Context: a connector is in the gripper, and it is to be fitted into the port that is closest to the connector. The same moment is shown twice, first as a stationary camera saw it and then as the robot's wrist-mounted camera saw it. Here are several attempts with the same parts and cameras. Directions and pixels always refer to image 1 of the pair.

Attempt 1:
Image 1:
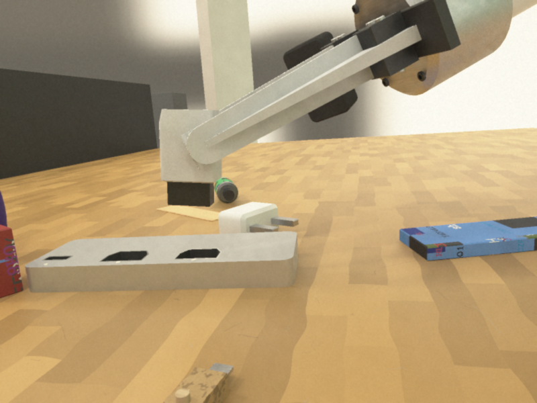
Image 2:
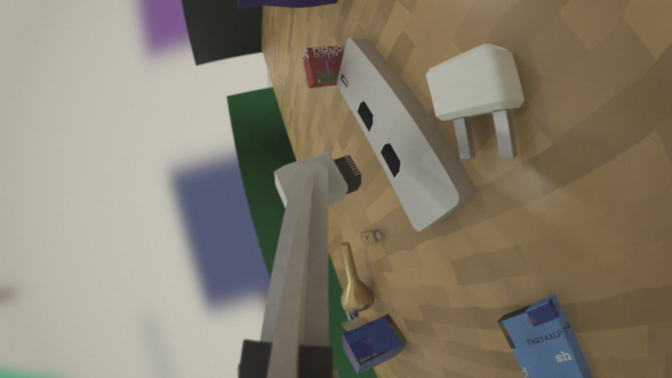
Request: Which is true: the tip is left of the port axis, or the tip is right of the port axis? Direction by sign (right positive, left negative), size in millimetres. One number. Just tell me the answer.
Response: -0.6

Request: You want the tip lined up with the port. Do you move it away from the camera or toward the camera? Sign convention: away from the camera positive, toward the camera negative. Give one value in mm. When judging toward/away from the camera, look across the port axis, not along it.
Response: 2.7

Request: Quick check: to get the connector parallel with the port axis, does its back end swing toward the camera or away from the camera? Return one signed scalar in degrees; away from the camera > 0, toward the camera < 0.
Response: 1.5

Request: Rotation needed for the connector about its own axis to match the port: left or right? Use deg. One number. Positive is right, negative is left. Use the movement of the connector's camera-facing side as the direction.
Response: -0.2

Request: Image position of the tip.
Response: (192, 203)

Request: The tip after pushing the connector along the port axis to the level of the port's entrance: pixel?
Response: (198, 255)

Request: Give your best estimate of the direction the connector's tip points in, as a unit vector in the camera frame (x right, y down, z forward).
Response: [-0.02, 0.98, 0.21]

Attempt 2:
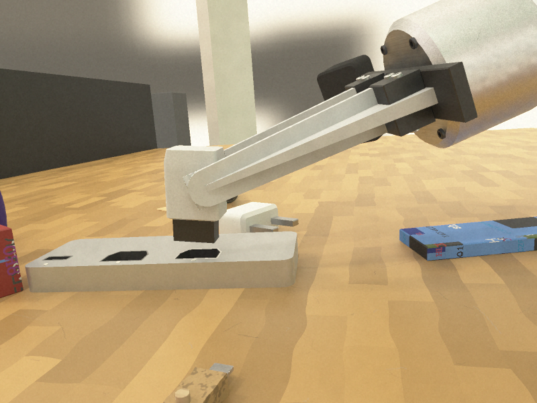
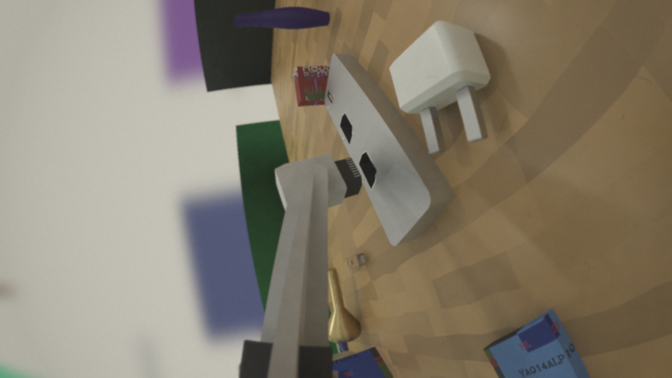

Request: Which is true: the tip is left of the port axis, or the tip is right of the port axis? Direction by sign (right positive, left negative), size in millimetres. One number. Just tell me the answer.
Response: 0.3

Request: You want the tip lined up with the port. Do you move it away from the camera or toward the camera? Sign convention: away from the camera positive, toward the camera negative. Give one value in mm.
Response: 2.1

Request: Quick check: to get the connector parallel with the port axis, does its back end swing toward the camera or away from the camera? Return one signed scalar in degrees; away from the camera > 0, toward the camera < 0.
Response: 3.9

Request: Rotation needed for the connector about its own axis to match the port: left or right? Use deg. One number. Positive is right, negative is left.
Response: 2.5

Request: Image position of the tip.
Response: (198, 237)

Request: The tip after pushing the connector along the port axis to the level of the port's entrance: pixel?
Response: (200, 254)

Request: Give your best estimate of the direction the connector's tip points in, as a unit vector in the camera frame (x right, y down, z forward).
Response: [-0.01, 0.97, 0.25]
